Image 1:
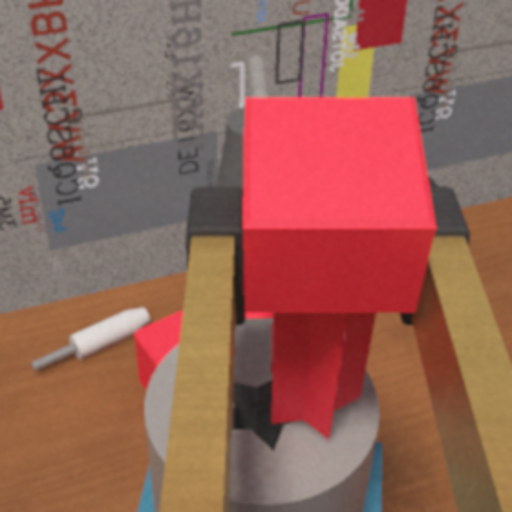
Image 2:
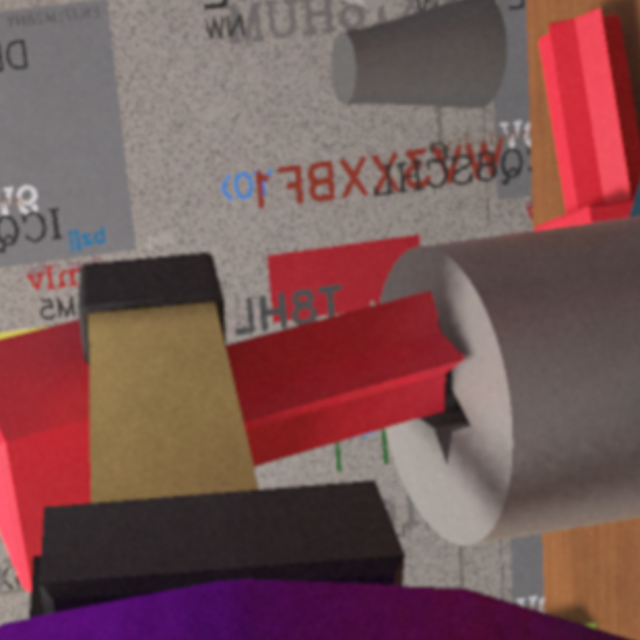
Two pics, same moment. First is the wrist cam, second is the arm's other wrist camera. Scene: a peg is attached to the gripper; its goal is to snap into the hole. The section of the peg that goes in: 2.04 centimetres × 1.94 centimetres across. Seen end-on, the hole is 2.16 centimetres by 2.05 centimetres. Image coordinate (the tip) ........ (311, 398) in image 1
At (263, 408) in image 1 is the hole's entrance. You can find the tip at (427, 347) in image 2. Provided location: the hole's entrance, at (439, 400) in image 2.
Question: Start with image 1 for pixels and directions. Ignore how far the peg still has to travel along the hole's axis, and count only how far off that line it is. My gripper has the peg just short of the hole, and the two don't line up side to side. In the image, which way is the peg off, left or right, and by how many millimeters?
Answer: Right, 10.2 mm

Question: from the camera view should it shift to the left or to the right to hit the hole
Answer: to the left

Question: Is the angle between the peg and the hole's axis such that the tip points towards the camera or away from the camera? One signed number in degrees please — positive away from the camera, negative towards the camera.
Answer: 10.5

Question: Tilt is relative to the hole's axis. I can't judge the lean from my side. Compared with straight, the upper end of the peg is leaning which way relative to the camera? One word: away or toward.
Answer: toward

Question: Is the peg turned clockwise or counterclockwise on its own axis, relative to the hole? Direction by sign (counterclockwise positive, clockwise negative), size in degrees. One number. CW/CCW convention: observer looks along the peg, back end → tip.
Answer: 7.2

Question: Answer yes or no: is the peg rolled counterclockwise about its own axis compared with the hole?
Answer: yes

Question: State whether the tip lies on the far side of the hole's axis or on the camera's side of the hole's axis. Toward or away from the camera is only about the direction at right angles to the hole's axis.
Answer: far side
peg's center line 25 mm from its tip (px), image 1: (317, 335)
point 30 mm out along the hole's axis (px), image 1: (267, 312)
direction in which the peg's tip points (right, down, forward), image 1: [0.00, 0.63, 0.78]
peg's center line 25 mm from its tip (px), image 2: (291, 385)
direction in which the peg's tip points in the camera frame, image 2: [0.94, -0.25, 0.22]
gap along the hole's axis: 2.7 mm
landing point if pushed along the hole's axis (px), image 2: (443, 345)
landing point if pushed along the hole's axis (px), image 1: (310, 406)

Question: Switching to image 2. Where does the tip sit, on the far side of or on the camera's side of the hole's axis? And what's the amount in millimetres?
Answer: 5.0 mm to the camera's side

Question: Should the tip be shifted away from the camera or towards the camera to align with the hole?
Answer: away
